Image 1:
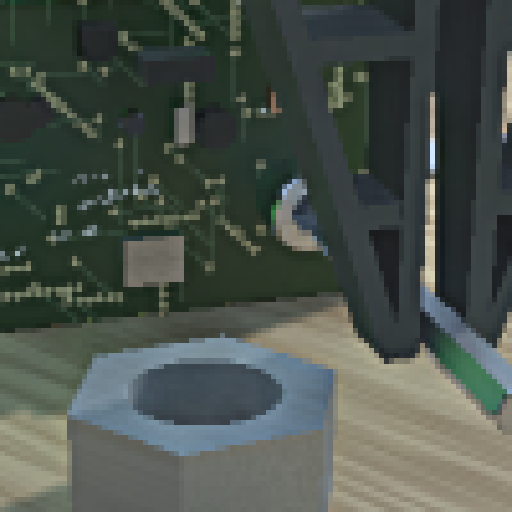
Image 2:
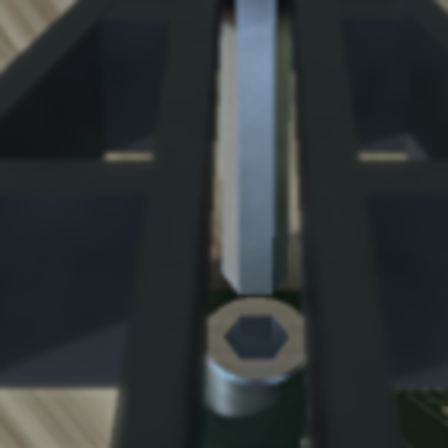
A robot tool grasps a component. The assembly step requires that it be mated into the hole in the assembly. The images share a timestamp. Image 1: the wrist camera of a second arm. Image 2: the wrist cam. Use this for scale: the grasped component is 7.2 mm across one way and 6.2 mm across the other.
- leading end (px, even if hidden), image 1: [332, 230]
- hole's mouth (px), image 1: [312, 213]
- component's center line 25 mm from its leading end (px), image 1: [392, 289]
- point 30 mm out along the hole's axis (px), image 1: [383, 279]
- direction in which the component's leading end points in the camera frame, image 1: [-0.36, -0.32, 0.88]
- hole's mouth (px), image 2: [256, 336]
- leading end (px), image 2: [255, 276]
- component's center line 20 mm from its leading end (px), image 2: [255, 121]
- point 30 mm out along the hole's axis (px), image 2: [256, 110]
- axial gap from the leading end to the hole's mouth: 8.6 mm
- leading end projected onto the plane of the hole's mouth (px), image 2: [255, 337]
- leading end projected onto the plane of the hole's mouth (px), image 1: [313, 212]

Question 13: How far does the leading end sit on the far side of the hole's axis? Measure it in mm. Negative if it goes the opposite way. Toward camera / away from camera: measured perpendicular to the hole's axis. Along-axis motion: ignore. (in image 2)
0.0

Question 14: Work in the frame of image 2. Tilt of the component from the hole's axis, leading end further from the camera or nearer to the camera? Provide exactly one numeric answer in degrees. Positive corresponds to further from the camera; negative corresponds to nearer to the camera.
0

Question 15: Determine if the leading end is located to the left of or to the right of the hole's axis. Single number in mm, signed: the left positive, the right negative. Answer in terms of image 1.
-0.1
